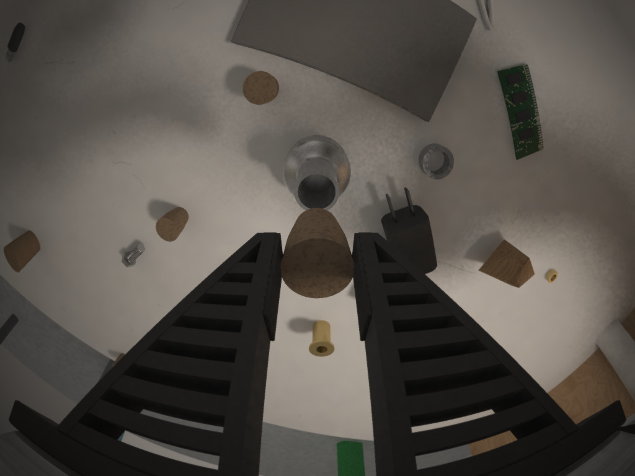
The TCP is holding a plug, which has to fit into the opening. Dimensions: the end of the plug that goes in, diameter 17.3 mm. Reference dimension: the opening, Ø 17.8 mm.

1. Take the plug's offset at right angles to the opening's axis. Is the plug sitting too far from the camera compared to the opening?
No
